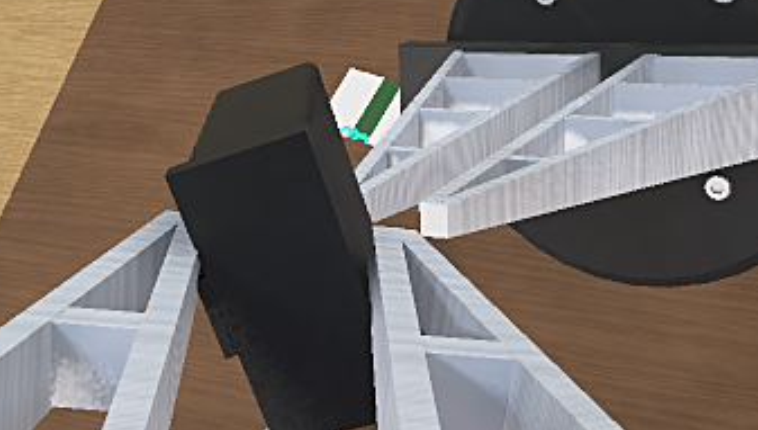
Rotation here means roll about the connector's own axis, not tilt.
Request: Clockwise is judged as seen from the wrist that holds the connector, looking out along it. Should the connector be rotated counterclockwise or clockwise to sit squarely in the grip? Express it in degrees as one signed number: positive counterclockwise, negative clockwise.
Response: -24

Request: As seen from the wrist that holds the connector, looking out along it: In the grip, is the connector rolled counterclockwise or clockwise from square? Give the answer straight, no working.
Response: counterclockwise

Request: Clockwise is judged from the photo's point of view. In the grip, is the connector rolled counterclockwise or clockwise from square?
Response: counterclockwise

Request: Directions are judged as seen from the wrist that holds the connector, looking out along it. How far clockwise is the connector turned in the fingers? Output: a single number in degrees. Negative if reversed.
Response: -24
